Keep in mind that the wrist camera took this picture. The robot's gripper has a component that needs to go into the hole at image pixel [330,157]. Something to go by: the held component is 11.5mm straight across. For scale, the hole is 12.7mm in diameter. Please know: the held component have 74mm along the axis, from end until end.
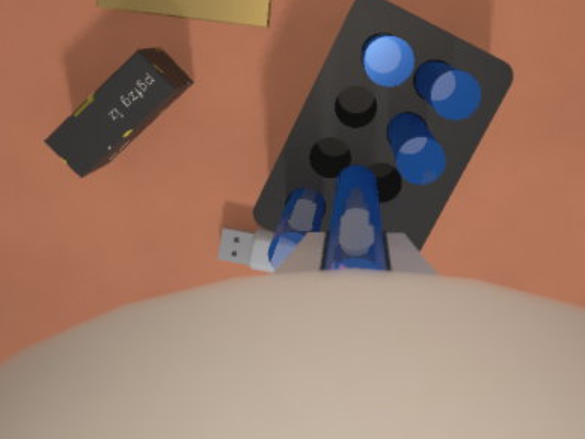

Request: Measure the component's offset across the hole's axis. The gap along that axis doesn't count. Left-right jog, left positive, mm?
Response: 7.9 mm
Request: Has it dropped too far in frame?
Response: Yes
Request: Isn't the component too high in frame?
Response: No
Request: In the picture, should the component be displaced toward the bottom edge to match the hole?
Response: No
